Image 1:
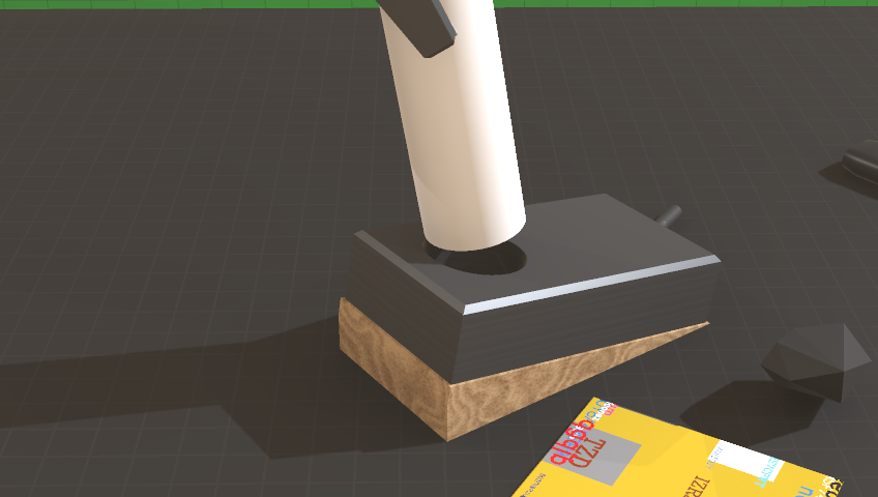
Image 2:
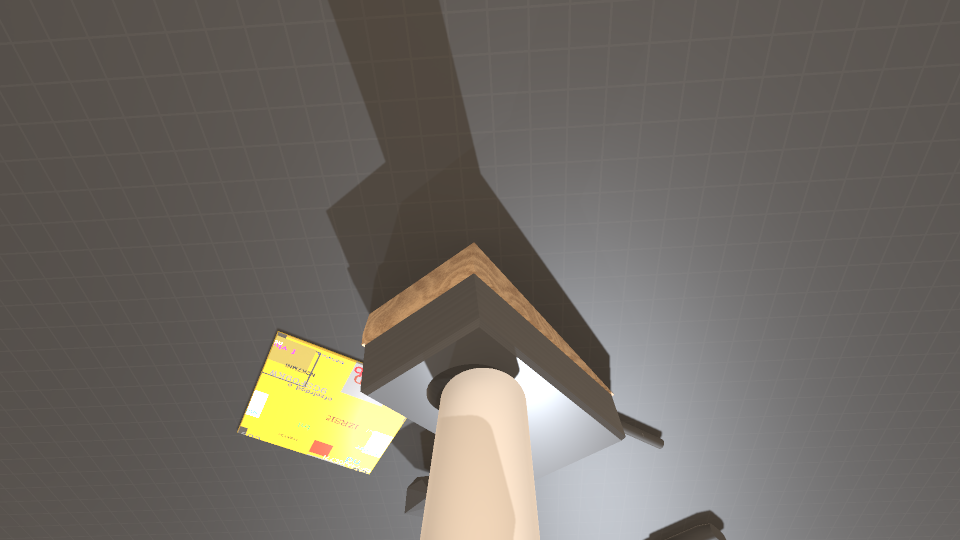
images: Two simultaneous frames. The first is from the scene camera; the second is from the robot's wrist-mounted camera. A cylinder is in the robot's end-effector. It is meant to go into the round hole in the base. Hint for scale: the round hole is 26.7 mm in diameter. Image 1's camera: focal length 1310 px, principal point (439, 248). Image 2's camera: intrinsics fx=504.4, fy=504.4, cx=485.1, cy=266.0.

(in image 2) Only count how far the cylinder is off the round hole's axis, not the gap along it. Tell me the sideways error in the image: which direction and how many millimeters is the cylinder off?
Right, 3.9 mm

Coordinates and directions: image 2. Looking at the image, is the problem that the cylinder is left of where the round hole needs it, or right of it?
It's right of it.

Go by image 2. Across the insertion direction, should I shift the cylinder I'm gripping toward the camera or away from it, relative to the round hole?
I should shift it away from the camera.

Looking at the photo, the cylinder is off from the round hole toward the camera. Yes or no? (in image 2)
Yes

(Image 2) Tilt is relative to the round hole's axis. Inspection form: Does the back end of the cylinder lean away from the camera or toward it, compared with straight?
The back end leans 18° toward the camera.

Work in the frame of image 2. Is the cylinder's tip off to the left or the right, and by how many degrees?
The right, 5°

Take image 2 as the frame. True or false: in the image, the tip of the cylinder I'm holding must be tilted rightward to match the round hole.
False
